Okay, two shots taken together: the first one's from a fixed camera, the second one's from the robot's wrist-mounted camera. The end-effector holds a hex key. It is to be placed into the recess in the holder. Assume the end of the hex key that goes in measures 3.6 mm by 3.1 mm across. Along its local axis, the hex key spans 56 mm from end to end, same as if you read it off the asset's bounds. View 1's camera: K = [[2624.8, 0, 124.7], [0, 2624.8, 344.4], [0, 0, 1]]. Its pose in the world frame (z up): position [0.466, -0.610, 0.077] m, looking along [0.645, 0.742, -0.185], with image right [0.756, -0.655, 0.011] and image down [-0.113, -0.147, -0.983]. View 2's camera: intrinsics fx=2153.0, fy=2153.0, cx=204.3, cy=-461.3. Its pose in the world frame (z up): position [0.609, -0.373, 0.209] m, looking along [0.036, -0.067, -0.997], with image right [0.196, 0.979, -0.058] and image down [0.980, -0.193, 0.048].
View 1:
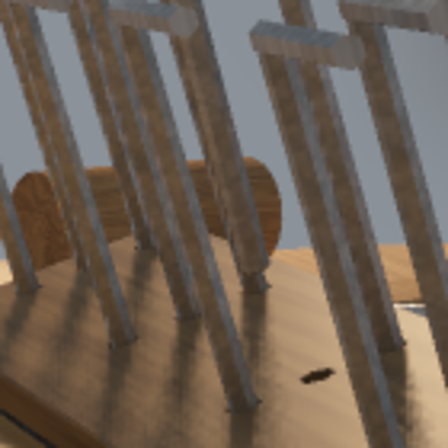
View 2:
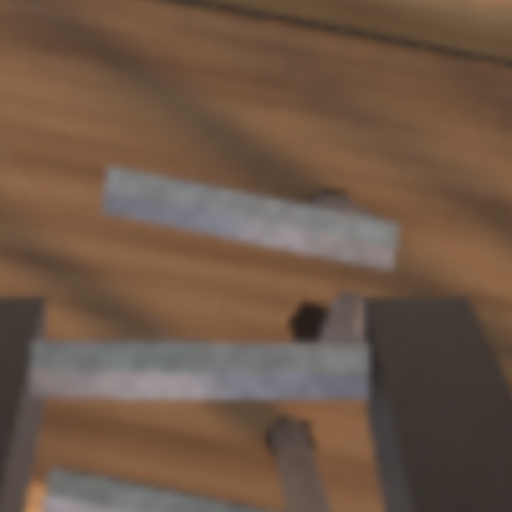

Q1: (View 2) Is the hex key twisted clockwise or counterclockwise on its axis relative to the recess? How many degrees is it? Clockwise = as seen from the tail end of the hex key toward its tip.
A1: Hard to tell from this view: somewhere between 7 degrees clockwise and 24 degrees counterclockwise. I'd look again from closer, or from another side.
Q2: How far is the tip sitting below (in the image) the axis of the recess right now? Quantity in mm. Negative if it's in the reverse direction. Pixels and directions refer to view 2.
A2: -2
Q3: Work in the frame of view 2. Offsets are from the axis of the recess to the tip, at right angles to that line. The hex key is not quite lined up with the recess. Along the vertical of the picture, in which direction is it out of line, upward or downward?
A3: Upward
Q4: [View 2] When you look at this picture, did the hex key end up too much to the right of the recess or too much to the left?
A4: right
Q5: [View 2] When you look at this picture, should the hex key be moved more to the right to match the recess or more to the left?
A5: left
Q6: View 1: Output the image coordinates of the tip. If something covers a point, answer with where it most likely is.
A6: [256, 269]
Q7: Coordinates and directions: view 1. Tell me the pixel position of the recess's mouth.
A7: [317, 375]
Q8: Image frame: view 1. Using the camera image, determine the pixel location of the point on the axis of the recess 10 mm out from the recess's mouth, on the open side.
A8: [295, 299]
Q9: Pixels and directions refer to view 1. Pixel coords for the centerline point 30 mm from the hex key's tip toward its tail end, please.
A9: [194, 34]
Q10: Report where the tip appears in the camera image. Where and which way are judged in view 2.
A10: [350, 310]
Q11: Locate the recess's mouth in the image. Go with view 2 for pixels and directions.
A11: [310, 324]
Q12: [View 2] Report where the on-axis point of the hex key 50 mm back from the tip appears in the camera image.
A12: [339, 364]
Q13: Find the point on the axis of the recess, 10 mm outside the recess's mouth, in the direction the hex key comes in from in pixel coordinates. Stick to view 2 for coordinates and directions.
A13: [315, 335]
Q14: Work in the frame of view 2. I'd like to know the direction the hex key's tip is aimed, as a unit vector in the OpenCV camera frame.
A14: [0.08, 0.28, 0.96]
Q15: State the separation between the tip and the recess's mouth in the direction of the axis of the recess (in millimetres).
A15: 15 mm
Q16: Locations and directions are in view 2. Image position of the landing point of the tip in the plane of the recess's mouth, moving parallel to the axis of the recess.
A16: [340, 297]
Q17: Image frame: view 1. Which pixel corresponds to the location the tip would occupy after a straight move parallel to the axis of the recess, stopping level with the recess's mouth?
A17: [288, 380]
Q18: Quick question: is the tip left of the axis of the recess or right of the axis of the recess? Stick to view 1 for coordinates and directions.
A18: left
